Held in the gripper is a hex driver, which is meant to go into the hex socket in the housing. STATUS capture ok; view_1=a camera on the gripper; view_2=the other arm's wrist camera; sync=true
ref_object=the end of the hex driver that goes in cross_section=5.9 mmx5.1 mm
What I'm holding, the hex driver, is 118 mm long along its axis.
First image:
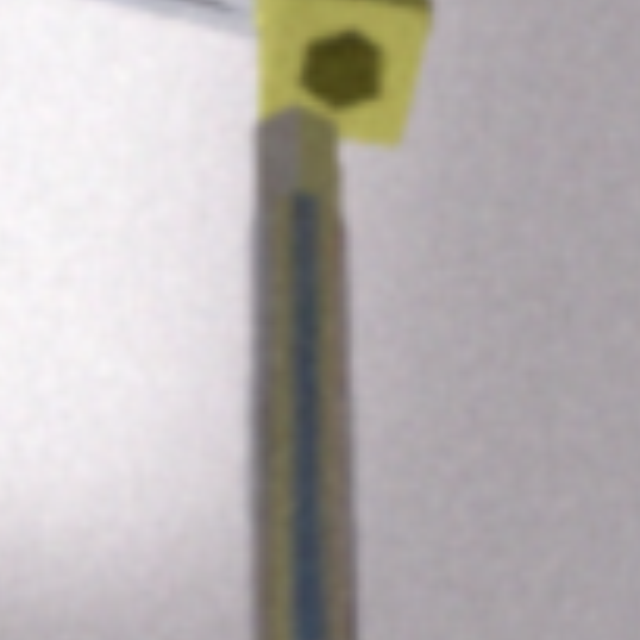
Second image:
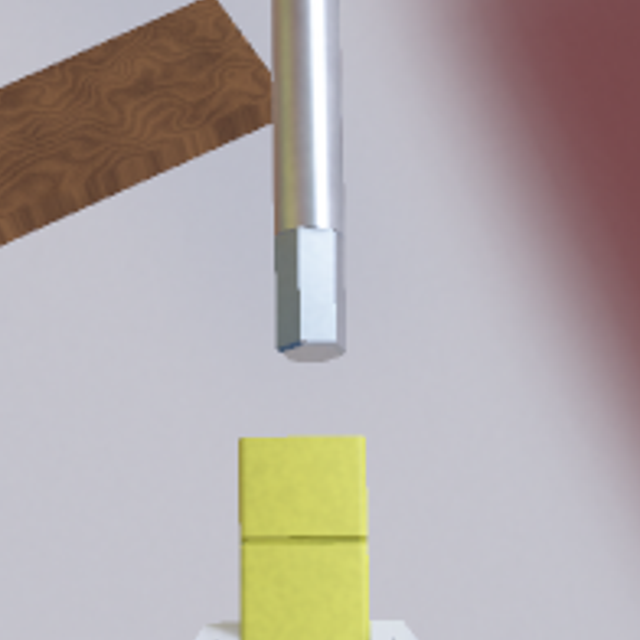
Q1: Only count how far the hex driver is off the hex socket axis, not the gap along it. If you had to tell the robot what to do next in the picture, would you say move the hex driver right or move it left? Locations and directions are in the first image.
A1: I'd say move it right.
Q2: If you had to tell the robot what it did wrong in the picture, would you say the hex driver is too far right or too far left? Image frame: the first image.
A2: I'd say it's too far left.
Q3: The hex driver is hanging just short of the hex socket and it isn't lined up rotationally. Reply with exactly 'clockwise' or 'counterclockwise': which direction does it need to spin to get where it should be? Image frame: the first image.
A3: clockwise
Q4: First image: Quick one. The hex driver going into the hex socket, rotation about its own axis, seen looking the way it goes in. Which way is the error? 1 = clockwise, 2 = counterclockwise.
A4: 2
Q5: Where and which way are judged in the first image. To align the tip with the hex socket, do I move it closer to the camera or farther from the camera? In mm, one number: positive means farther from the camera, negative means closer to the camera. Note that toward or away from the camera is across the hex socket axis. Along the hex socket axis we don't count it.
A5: -0.1
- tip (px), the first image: (297, 140)
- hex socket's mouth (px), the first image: (344, 70)
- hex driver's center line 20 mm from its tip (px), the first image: (298, 335)
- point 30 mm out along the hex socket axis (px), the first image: (361, 359)
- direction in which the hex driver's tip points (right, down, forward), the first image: [0.02, -0.67, 0.74]
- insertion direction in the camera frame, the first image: [0.00, -0.68, 0.73]
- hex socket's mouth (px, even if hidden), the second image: (302, 451)
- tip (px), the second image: (311, 354)
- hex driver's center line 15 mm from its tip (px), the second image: (308, 183)
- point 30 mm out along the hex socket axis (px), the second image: (297, 117)
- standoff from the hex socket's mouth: 7.4 mm
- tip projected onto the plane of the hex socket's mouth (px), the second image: (313, 441)
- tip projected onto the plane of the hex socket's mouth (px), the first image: (294, 75)
